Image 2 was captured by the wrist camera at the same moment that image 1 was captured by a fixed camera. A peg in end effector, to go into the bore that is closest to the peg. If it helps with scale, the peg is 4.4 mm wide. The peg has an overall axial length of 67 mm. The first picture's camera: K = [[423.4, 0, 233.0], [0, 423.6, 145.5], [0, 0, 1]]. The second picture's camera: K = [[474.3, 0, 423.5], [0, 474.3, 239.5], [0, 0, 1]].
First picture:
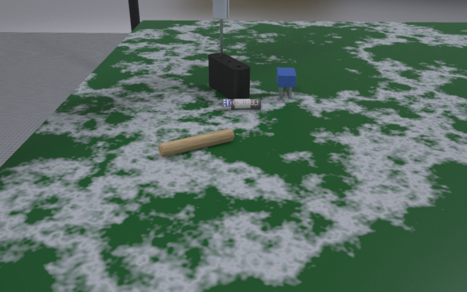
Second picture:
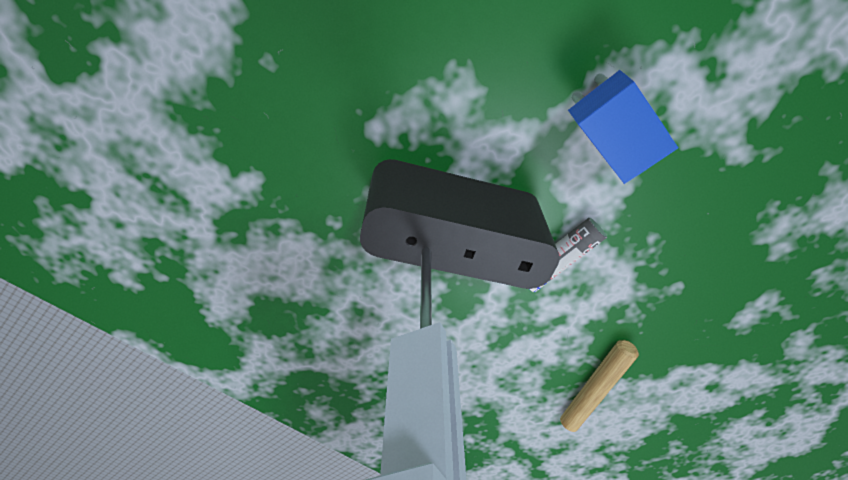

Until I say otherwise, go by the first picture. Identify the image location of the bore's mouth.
x=220, y=56
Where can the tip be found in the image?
x=221, y=58
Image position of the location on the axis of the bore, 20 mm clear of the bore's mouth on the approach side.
x=220, y=43
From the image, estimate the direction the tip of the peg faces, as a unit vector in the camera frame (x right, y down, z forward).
[-0.01, 0.89, 0.45]
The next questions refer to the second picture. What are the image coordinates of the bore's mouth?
x=411, y=241
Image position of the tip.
x=426, y=248
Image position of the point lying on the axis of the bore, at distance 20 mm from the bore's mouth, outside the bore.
x=410, y=269
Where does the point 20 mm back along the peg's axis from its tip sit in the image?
x=426, y=276
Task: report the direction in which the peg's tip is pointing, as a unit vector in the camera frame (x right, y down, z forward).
[0.01, -0.56, 0.83]
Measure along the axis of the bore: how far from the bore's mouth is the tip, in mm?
0.2 mm
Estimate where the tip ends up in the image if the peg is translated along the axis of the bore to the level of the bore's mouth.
x=426, y=248
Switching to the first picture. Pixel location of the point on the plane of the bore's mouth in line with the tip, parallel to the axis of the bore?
x=221, y=58
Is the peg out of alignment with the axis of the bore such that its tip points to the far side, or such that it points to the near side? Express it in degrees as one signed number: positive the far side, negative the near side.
-1
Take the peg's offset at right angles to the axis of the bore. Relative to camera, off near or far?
Near
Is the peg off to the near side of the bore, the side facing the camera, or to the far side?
near
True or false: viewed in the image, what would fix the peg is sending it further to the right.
False
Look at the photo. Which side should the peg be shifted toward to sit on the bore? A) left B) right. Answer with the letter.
A
